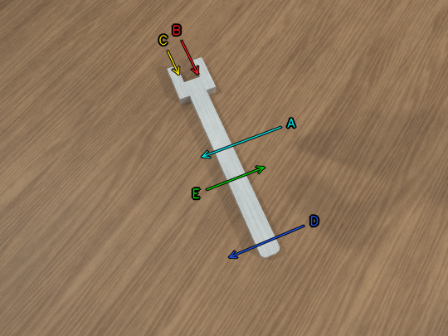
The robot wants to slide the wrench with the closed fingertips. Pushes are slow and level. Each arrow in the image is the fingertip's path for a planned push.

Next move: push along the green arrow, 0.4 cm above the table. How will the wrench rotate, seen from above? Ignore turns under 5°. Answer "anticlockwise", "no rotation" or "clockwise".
anticlockwise
